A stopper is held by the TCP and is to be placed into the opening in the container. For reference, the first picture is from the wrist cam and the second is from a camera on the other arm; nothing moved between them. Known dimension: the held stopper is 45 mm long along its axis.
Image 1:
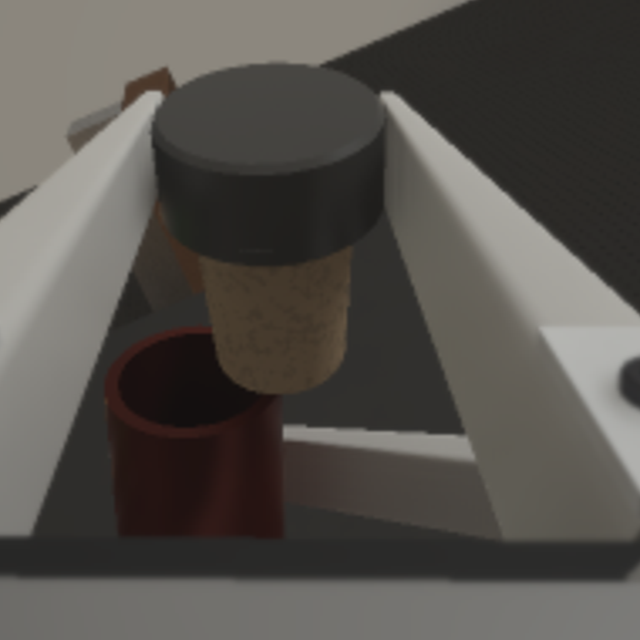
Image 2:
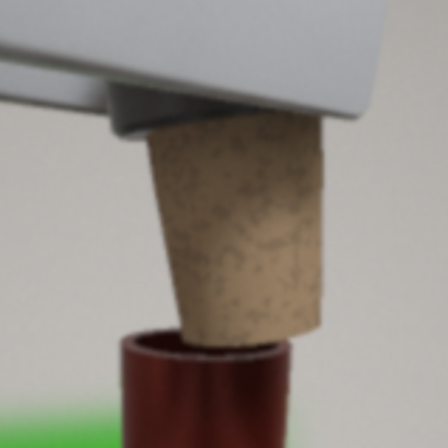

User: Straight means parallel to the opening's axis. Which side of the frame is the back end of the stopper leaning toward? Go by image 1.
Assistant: Left
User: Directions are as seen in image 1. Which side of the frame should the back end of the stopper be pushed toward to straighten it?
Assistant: Right
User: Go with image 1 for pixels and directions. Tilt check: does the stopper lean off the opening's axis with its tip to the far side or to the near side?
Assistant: far side
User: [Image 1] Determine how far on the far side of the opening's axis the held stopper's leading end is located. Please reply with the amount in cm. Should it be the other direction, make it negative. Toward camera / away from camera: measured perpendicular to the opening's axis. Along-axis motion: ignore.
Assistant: 0.07
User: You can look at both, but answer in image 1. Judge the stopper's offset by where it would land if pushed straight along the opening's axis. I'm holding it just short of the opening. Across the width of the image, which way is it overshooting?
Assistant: To the right.
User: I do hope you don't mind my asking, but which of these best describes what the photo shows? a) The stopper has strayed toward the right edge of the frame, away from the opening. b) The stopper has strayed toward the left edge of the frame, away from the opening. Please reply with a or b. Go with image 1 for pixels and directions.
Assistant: a
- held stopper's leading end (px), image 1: [280, 346]
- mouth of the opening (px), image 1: [193, 376]
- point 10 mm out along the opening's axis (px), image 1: [191, 324]
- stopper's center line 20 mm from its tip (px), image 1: [275, 249]
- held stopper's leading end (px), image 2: [251, 329]
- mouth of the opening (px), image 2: [206, 341]
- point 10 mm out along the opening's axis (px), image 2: [207, 282]
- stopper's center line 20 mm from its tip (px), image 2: [239, 191]
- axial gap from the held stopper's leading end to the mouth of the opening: 0.44 cm
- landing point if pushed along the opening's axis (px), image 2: [250, 358]
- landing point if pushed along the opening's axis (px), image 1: [281, 369]
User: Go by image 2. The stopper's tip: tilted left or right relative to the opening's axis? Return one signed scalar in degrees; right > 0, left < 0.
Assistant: 8
